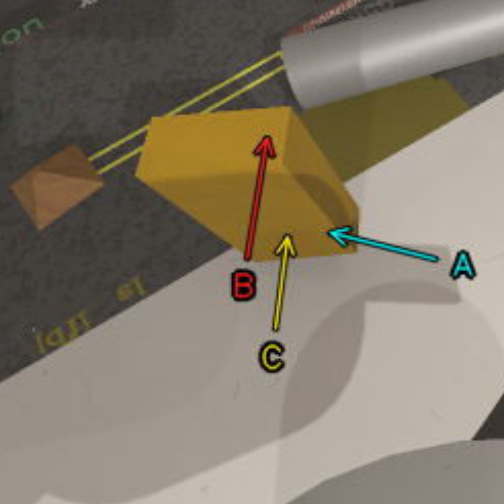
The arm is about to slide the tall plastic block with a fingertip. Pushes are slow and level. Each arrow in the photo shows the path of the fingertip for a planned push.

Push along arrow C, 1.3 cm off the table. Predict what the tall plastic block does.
It slides, and turns clockwise by about 20° (seen from above).
